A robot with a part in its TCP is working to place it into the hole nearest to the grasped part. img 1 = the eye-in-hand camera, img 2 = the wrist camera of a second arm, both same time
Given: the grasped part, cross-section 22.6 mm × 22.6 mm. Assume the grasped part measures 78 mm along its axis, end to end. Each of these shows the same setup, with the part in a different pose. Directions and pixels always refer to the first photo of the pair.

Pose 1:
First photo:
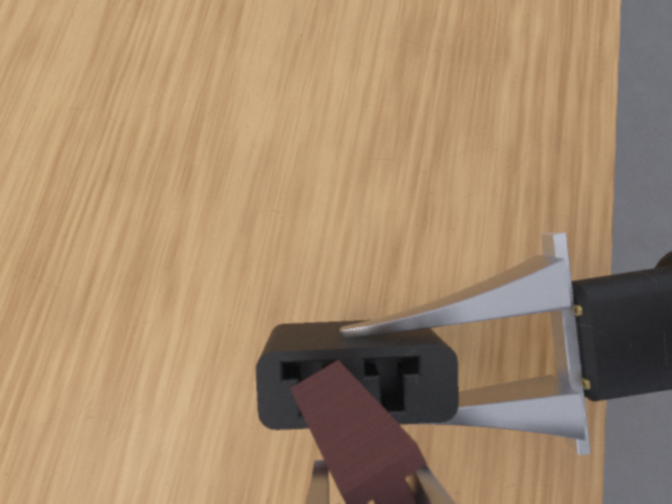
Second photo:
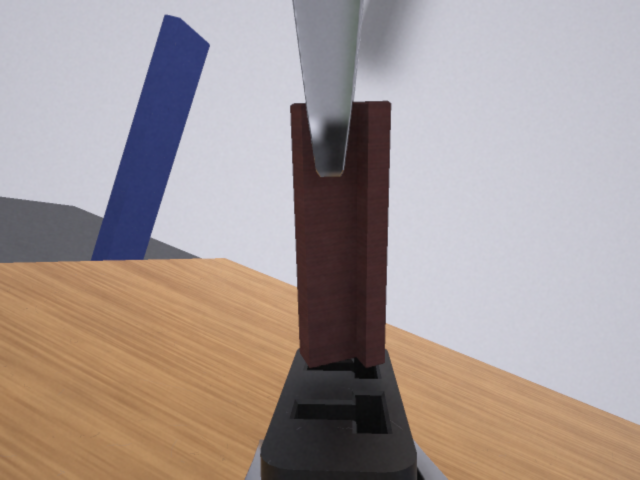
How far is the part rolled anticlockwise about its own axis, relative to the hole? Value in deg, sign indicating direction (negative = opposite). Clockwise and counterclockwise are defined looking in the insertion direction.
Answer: 25

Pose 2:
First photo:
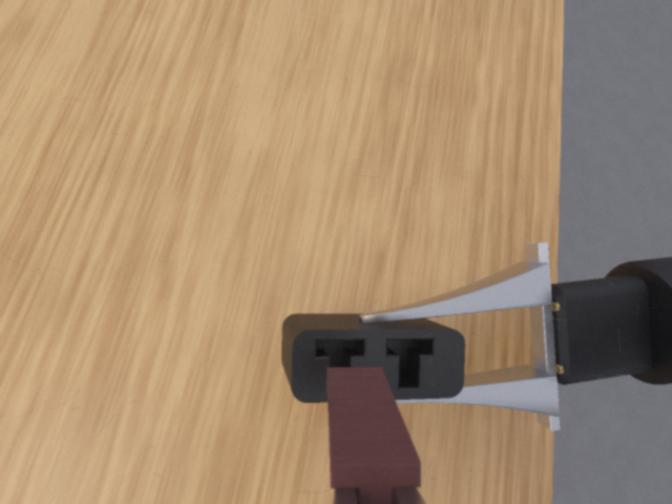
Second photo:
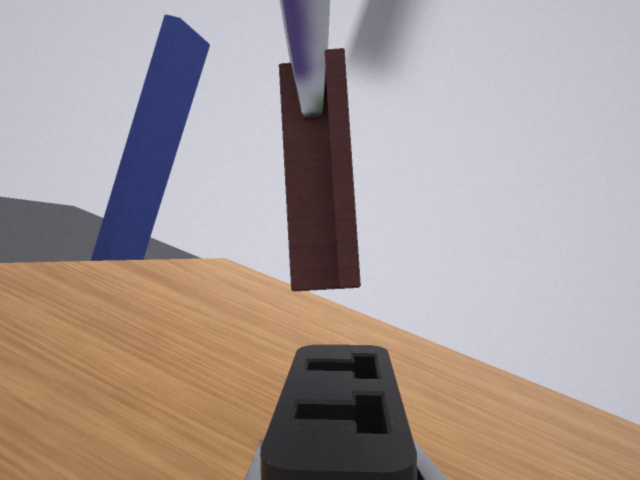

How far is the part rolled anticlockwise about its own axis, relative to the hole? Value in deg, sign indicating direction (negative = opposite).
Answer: 2
